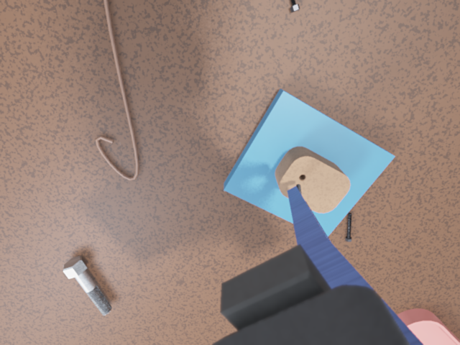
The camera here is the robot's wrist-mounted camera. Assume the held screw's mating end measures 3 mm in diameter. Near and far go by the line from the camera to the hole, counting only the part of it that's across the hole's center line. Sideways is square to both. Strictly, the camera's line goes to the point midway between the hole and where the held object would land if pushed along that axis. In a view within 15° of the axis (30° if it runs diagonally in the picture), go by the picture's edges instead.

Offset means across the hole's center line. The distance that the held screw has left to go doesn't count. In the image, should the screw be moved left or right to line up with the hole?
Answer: Right

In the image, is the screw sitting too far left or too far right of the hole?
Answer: Left
